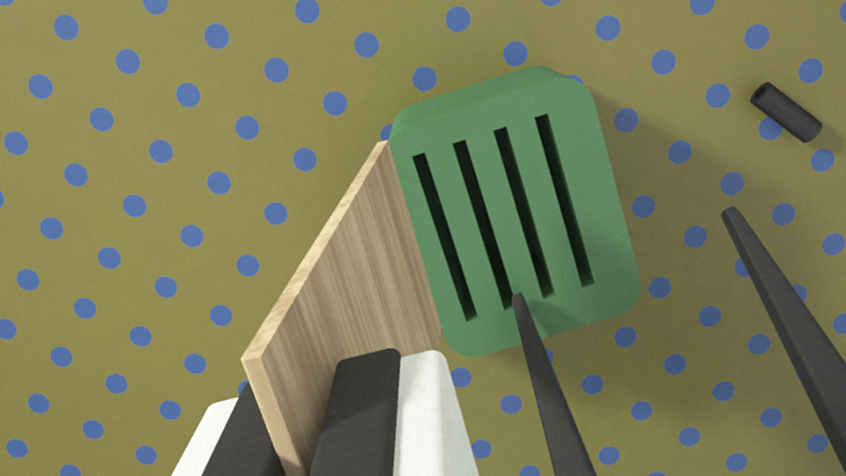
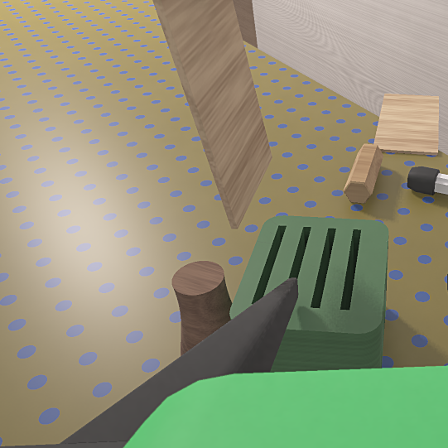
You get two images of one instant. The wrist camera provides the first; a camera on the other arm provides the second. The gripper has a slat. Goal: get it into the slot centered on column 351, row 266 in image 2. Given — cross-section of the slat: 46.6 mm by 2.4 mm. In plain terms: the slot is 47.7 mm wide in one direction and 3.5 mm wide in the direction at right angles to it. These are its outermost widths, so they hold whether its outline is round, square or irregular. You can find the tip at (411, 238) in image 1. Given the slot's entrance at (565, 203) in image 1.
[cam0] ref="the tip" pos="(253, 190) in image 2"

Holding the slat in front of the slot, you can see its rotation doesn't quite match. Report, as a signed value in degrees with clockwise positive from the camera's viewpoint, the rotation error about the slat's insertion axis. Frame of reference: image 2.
+3 degrees
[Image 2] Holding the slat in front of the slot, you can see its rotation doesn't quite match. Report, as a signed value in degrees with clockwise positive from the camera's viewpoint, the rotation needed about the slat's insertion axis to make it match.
-3 degrees
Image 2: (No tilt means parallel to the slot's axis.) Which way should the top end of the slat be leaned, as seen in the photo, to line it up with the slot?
Right
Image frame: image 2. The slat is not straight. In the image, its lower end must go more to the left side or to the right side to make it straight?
left
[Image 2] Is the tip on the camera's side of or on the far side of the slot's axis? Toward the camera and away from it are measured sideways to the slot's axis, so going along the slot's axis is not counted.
Far side
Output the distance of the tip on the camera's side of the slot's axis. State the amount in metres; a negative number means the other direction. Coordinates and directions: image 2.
-0.0186
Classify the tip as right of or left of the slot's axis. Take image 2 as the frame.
Left
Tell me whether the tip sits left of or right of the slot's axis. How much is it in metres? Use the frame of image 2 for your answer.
0.0351 m left
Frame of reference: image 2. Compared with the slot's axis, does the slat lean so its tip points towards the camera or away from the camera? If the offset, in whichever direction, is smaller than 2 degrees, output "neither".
neither
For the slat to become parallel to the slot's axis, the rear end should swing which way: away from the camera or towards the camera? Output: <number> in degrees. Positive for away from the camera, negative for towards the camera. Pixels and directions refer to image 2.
1
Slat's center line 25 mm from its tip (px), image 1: (397, 281)
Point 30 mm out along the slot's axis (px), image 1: (588, 234)
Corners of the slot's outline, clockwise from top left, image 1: (534, 117), (547, 113), (594, 283), (582, 287)
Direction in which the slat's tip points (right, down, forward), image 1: [0.09, -0.34, 0.94]
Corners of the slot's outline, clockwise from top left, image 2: (353, 229), (361, 229), (349, 310), (340, 309)
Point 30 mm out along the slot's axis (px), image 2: (350, 203)
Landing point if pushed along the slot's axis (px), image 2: (261, 244)
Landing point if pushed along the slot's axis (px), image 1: (412, 210)
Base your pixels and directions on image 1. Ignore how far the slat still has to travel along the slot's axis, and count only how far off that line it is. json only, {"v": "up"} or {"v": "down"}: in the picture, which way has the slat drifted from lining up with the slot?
{"v": "down"}
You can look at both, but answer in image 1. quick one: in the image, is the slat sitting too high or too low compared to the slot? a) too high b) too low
b
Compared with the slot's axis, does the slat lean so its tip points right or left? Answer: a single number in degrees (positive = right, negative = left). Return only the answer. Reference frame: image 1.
5
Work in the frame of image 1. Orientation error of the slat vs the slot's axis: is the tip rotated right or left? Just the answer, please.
Right
